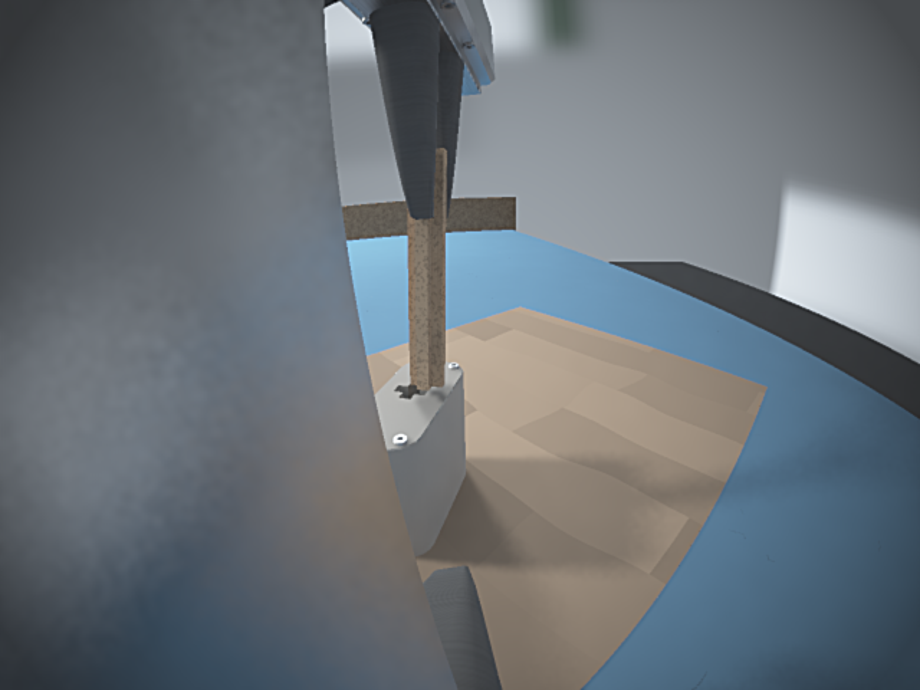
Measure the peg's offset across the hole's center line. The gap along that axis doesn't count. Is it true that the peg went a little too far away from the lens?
No
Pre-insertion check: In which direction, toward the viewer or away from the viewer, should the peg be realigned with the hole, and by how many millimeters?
Away from the viewer, 3.0 mm
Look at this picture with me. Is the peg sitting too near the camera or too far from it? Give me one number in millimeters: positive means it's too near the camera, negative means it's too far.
+3.0 mm
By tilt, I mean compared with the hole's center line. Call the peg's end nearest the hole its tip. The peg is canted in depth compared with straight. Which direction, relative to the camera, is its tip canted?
Toward the camera
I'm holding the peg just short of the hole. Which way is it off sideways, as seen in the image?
Right.
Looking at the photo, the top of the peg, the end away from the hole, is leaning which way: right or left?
right
